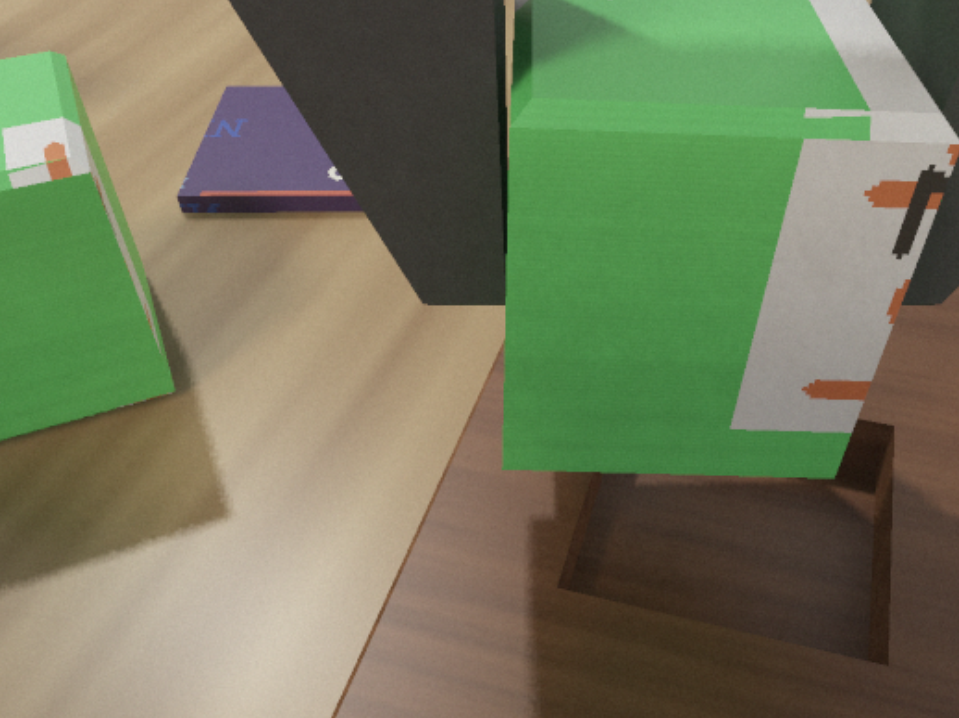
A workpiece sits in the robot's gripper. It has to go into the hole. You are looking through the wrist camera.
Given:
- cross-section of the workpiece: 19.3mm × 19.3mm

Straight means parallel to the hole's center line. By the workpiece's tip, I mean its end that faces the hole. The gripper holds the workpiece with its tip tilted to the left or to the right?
The tip is tilted to the left.
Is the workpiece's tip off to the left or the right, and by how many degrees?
The left, 2°
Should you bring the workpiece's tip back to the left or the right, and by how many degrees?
The right, 2°
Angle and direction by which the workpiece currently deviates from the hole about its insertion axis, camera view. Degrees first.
16° counterclockwise
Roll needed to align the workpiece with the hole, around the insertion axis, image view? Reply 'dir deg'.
cw 16
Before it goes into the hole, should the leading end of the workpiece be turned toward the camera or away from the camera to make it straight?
away
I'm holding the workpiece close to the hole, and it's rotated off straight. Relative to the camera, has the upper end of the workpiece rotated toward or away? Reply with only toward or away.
away
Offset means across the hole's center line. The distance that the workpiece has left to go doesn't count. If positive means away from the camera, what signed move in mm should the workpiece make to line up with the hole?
-2.6 mm
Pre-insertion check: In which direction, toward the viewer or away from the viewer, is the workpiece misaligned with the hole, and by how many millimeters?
Away from the viewer, 2.6 mm
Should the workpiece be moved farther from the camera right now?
No
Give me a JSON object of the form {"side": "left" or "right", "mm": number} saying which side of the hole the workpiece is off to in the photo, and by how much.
{"side": "left", "mm": 7.1}
